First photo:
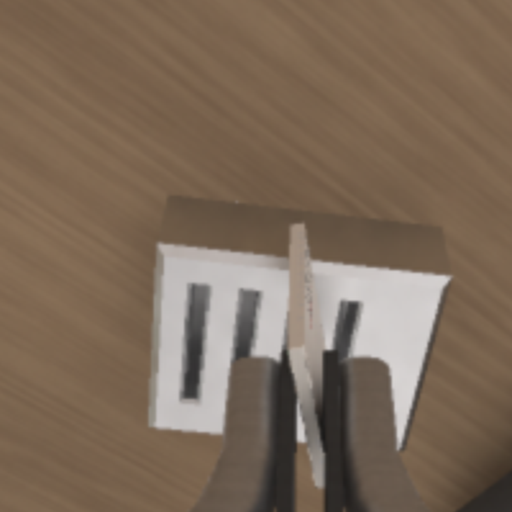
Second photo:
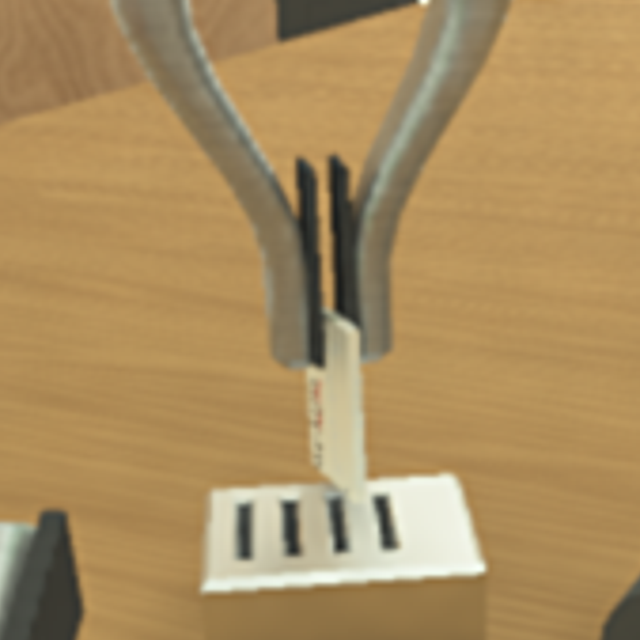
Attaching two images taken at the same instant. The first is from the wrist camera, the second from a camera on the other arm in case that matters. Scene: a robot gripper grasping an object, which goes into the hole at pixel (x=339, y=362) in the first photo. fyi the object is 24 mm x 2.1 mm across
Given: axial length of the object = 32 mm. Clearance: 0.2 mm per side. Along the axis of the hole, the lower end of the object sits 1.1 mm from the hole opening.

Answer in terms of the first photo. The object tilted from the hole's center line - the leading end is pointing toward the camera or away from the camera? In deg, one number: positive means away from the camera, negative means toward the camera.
2.8
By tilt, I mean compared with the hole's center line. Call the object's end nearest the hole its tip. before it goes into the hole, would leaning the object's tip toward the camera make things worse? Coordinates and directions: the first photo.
no
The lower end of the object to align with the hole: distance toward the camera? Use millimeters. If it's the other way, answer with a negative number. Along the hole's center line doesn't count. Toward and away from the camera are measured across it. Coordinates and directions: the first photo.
-15.8
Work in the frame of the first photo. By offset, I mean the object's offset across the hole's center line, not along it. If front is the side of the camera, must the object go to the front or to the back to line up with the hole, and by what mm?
To the back, 15.8 mm.
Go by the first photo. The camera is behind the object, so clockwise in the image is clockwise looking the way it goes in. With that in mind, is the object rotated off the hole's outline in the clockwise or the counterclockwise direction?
It's rotated off in the counterclockwise direction.
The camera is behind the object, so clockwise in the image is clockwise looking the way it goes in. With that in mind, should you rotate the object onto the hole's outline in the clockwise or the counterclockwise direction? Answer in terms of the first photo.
Rotate it in the clockwise direction.
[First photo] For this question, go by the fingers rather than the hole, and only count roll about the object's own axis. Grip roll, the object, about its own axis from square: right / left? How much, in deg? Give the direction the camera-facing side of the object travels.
8.7° left
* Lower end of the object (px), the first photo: [309, 289]
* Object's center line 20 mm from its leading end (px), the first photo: [309, 366]
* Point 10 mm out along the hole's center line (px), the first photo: [341, 402]
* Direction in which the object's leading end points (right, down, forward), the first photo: [0.00, -0.56, 0.83]
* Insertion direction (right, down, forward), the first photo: [0.00, -0.61, 0.80]
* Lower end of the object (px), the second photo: [338, 482]
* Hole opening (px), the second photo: [384, 518]
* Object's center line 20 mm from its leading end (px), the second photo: [333, 378]
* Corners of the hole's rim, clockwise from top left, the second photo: [372, 491], [386, 490], [397, 548], [382, 549]
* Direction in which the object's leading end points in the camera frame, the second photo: [0.02, 0.94, 0.34]
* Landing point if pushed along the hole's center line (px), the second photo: [338, 487]
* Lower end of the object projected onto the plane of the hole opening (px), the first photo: [309, 285]
